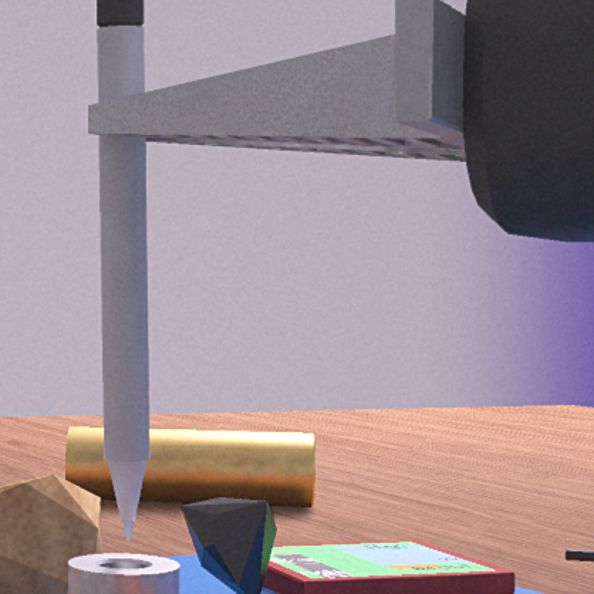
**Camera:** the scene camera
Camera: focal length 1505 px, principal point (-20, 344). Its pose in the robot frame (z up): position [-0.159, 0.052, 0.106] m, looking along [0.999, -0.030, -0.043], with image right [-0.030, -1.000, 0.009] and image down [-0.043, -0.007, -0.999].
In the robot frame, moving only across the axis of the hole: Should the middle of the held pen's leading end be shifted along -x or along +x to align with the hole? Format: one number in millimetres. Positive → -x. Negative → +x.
1.9
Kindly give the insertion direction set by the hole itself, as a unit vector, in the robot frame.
[0.00, 0.00, -1.00]
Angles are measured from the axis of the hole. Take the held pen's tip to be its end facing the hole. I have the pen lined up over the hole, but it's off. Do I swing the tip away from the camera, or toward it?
Toward the camera.
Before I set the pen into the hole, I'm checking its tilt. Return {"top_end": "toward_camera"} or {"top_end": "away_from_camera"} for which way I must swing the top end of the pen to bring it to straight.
{"top_end": "away_from_camera"}
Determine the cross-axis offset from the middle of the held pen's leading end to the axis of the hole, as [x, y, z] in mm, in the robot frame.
[-1.9, 1.2, 0.0]
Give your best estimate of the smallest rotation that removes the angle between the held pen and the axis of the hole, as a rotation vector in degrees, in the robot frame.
[2, 3, 0]
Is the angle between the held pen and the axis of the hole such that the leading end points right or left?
right
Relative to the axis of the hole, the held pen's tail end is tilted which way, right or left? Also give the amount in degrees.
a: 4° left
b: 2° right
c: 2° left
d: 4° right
c
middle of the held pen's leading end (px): (128, 540)
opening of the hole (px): (123, 563)
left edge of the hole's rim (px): (98, 562)
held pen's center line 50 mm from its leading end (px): (125, 320)
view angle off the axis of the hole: 79°
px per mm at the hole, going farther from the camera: 0.8
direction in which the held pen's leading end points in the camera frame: [0.02, 1.00, 0.09]
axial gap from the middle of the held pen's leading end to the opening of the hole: 5.0 mm
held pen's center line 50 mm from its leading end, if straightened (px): (131, 319)
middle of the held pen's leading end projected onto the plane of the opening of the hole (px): (128, 562)
